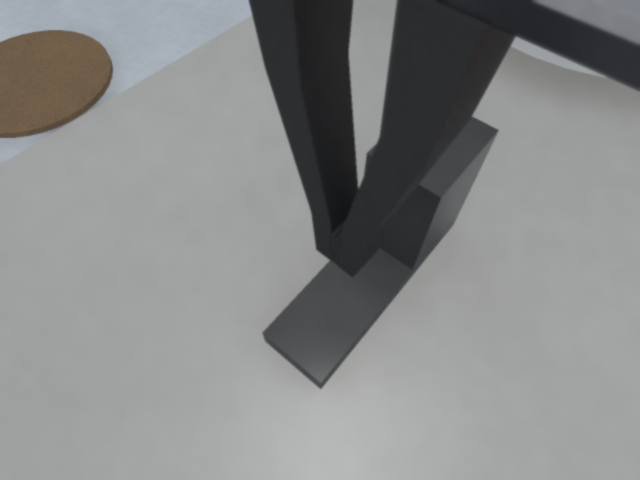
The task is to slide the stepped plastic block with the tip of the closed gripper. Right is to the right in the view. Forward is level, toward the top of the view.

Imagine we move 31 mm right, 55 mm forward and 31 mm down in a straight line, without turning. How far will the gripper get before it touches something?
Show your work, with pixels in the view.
Path of the gripper's tip: (346, 250) to (401, 186)
Height above the table: 52 mm to 21 mm
After 27 mm, a finger hits the stepped plastic block at (367, 152).
Answer: About 27 mm
